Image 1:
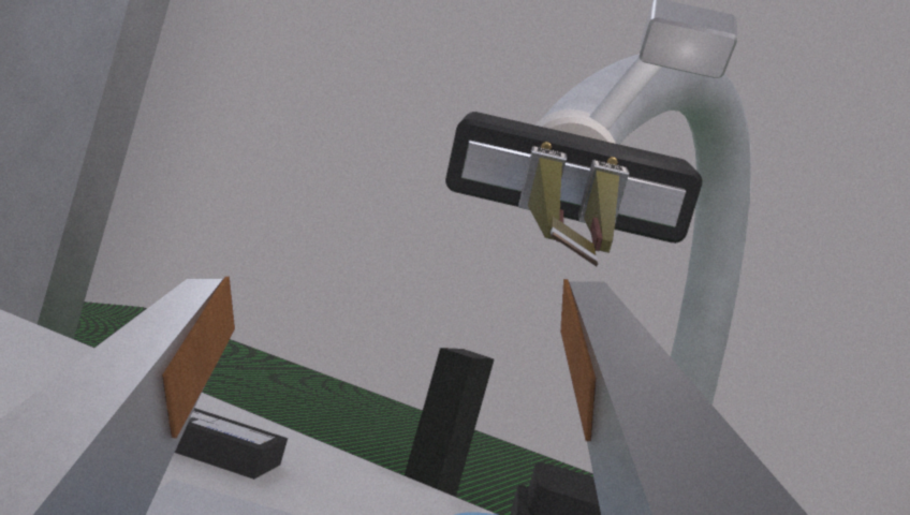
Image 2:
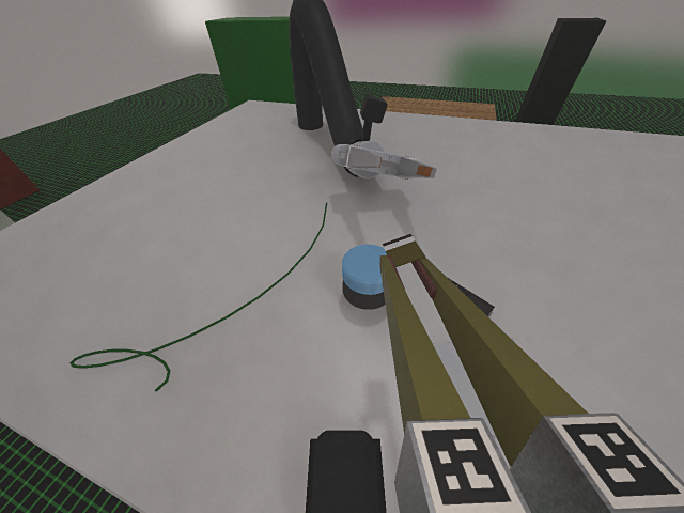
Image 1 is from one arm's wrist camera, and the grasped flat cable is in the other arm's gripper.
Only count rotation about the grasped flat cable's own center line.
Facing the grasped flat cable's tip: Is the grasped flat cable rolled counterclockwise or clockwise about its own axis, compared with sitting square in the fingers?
clockwise

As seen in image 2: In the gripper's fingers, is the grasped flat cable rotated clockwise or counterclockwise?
counterclockwise

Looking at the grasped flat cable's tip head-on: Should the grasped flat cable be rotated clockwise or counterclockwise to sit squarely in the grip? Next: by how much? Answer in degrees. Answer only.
21 degrees counterclockwise
